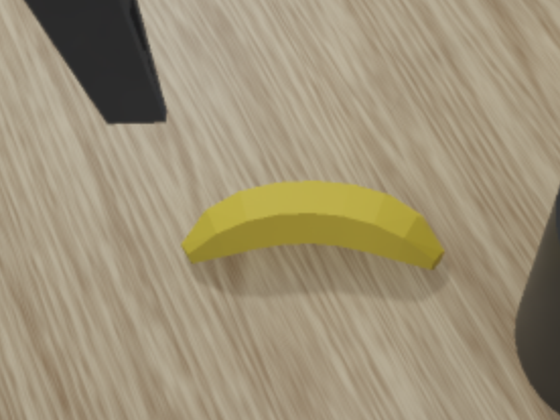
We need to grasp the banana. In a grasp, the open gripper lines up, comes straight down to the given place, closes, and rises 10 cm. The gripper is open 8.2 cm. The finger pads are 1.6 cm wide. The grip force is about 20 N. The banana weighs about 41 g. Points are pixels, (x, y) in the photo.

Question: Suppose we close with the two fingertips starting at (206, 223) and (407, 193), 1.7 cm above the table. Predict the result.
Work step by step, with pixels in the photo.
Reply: Way in: a finger hits the banana at (204, 214).
Answer: A finger hits the banana on the way in.
